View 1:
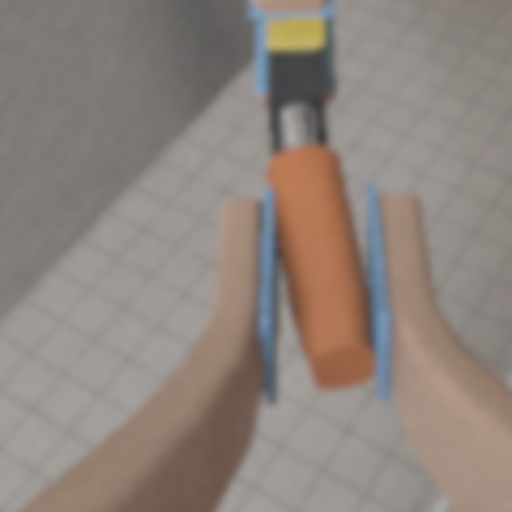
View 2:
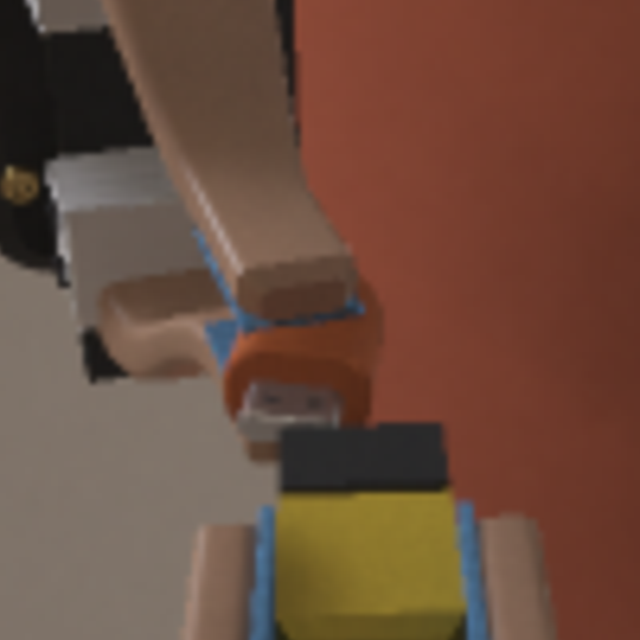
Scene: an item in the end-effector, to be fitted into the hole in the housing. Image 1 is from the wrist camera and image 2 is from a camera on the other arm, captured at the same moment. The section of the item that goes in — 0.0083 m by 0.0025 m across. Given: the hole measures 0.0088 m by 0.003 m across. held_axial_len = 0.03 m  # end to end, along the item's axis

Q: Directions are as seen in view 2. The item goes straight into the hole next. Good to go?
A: No. Tilt the item's tail end 6° to the left and 8° nearer to the camera, pivoting on its tip. Turn it 6° clockwise, as seen from its tail end. Shift the item 6.0 mm to the right. Then guide it straight in.
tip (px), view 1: [295, 125]
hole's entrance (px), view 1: [298, 131]
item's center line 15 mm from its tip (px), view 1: [317, 237]
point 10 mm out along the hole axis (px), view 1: [299, 196]
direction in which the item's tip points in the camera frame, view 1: [-0.19, -0.77, 0.61]
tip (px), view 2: [286, 431]
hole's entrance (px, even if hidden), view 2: [361, 461]
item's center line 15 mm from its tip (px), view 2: [306, 359]
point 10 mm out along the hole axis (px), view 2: [358, 393]
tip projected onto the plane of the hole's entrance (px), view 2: [286, 462]
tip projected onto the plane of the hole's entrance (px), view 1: [295, 98]
